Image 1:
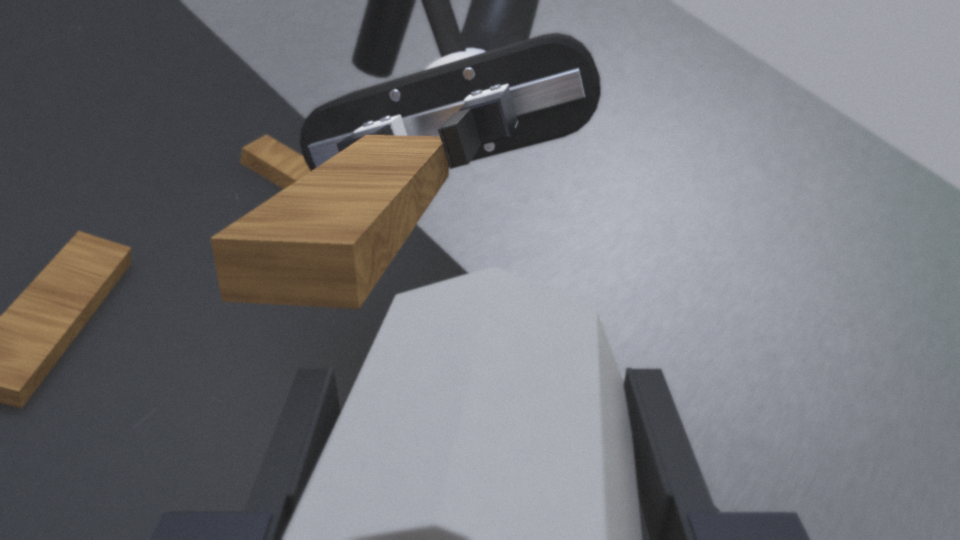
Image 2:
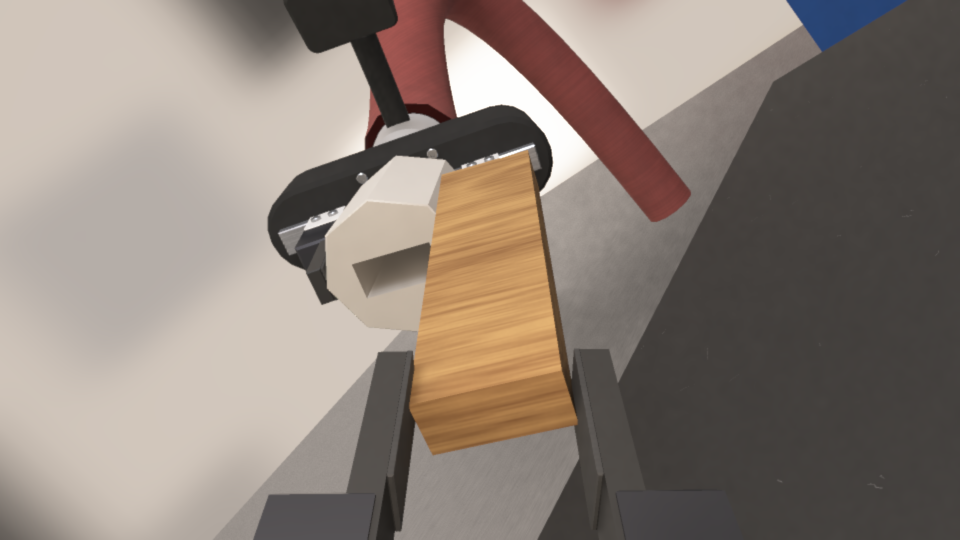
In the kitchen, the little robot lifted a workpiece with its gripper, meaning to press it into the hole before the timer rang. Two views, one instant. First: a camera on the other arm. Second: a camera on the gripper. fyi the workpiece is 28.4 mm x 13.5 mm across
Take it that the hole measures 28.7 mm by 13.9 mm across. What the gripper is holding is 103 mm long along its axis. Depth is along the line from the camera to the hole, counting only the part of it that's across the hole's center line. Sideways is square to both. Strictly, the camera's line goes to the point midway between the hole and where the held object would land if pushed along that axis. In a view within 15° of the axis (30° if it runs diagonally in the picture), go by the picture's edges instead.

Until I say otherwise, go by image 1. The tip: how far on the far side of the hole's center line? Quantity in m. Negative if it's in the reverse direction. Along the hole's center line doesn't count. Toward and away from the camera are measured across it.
-0.0036

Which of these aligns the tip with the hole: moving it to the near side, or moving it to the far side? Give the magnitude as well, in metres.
far side, 0.0036 m

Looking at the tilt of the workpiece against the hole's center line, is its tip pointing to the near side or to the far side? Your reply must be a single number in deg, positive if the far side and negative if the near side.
-7

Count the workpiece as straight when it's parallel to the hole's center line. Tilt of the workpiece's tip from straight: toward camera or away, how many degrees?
Toward, 7°

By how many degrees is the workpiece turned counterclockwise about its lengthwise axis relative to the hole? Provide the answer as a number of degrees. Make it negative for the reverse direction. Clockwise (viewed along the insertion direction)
-1

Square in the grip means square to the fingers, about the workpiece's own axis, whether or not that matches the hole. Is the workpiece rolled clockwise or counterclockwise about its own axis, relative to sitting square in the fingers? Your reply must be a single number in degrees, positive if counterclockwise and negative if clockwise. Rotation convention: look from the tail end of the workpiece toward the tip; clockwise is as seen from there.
16
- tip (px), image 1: [285, 273]
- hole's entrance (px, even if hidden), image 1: [492, 381]
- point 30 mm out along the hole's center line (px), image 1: [506, 300]
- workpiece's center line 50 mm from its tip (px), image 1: [361, 199]
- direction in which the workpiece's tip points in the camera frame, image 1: [-0.13, 0.39, -0.91]
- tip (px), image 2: [490, 181]
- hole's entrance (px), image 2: [397, 270]
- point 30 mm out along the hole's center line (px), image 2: [380, 313]
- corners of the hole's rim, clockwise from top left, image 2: [351, 264], [429, 242], [442, 277], [367, 298]
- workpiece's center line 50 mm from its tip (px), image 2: [491, 262]
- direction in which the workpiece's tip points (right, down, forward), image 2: [0.01, -0.53, 0.85]
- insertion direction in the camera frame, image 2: [0.05, -0.43, 0.90]
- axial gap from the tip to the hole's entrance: 0.0011 m
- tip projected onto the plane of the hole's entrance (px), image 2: [490, 180]
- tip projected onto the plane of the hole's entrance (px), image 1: [282, 276]

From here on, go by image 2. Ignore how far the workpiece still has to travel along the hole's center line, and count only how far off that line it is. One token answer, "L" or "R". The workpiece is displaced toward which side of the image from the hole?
R

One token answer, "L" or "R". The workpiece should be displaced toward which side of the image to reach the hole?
L
